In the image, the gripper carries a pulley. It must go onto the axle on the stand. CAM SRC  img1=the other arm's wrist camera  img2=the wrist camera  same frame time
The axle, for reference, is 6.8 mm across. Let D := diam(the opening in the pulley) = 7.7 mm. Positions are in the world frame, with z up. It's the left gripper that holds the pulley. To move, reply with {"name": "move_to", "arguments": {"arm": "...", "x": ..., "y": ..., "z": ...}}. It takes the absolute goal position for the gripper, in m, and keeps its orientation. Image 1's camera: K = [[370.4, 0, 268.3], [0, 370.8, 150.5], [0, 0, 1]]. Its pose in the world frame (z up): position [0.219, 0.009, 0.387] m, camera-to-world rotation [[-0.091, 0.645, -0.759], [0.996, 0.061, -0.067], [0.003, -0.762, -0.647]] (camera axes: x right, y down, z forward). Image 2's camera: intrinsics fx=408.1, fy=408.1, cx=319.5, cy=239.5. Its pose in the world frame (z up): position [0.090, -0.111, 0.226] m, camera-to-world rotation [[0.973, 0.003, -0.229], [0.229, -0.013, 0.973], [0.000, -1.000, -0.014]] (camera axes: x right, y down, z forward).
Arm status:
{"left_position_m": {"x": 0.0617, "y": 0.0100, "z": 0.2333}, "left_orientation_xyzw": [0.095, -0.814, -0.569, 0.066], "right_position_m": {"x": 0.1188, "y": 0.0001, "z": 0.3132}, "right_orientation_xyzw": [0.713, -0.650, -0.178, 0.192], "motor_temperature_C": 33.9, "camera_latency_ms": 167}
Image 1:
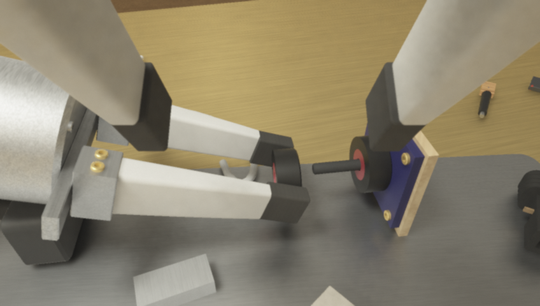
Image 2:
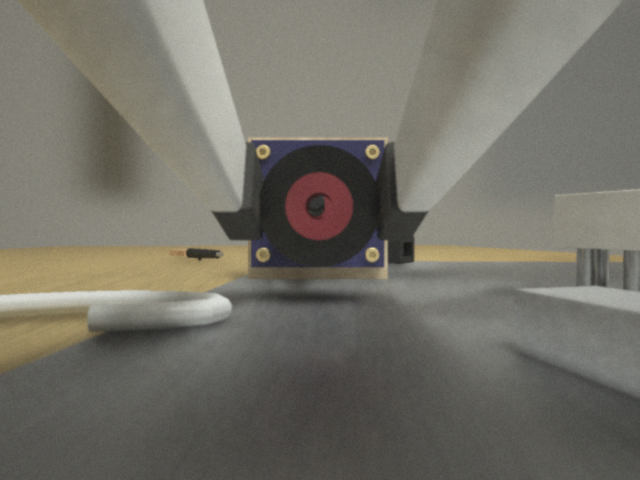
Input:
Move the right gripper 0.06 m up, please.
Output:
{"name": "move_to", "arguments": {"arm": "right", "x": 0.1188, "y": 0.0001, "z": 0.3732}}
